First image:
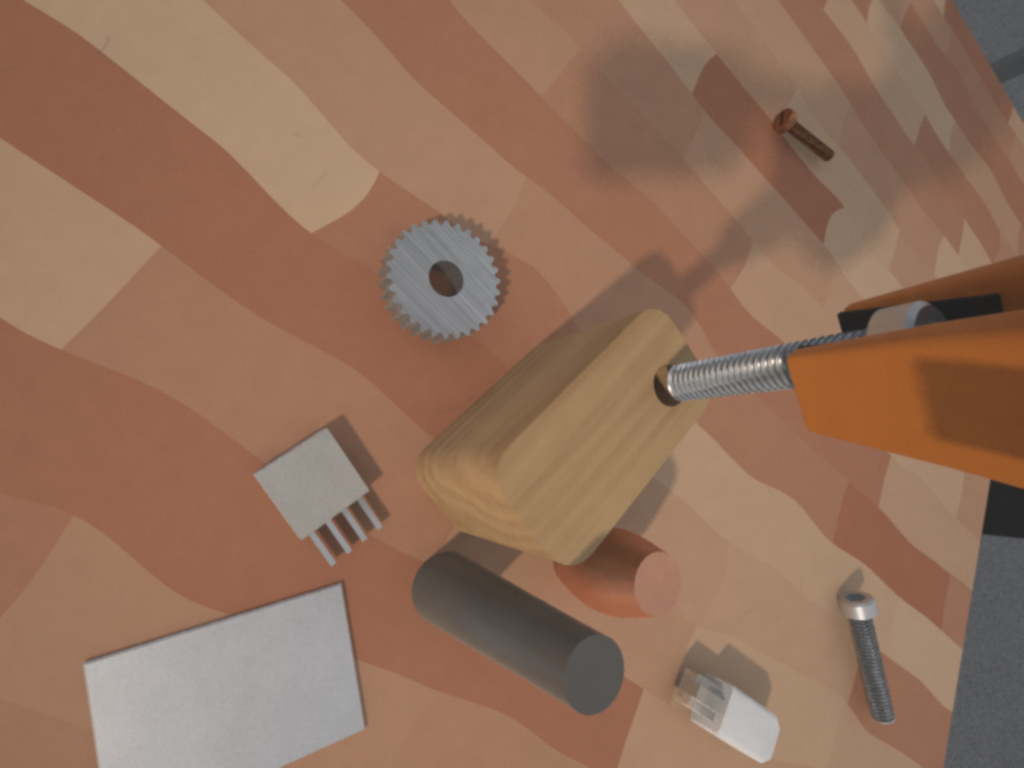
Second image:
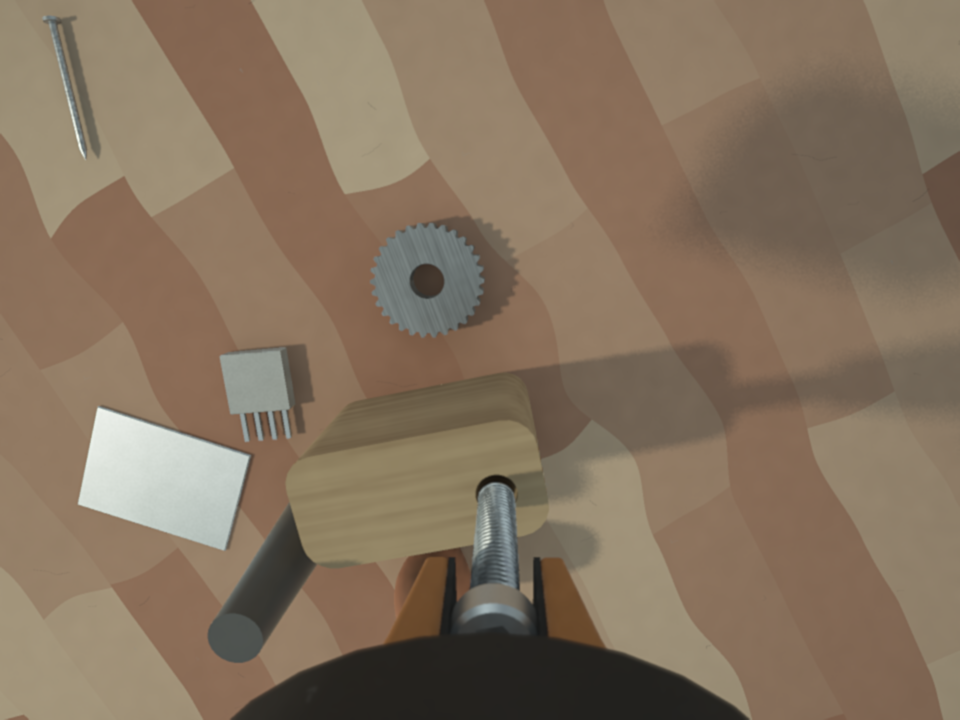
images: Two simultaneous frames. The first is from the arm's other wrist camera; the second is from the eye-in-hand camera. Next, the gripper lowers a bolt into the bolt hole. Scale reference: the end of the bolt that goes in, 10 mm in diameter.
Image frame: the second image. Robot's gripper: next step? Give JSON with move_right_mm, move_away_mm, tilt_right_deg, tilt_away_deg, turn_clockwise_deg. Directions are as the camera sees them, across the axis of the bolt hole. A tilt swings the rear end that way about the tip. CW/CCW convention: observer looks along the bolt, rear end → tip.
{"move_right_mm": 0.0, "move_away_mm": 0.3, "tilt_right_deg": 0, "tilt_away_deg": 0, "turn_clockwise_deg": 0}
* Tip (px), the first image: (679, 382)
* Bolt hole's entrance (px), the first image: (669, 385)
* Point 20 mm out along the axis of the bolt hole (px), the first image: (731, 376)
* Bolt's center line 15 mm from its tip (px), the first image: (726, 375)
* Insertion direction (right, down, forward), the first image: [-0.48, 0.11, 0.87]
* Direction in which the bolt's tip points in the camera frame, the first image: [-0.48, 0.11, 0.87]
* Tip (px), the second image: (496, 499)
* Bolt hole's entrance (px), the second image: (496, 494)
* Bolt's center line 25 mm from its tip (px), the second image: (495, 548)
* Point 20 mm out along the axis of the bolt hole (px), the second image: (496, 530)
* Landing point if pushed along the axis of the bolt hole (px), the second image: (496, 493)
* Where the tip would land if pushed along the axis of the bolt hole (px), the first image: (669, 384)
